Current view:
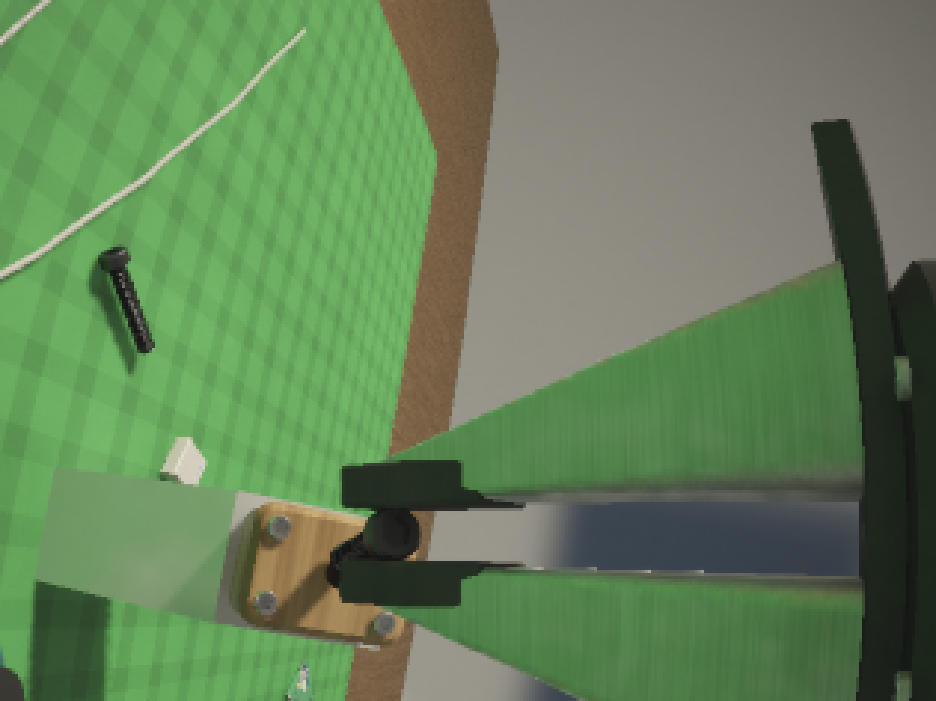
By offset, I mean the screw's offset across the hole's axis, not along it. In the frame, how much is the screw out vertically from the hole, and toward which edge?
4 mm, toward the top edge
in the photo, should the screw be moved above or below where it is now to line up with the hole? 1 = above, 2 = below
2
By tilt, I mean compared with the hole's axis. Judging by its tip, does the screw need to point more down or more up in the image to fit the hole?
up
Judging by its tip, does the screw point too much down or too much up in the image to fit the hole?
down
